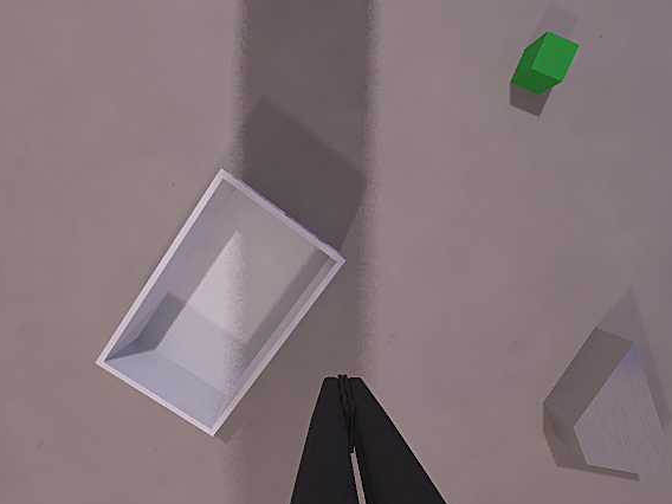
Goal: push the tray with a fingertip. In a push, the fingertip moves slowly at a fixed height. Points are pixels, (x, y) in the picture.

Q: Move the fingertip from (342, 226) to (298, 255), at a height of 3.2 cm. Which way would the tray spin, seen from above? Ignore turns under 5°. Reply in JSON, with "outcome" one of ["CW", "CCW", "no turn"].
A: {"outcome": "no turn"}
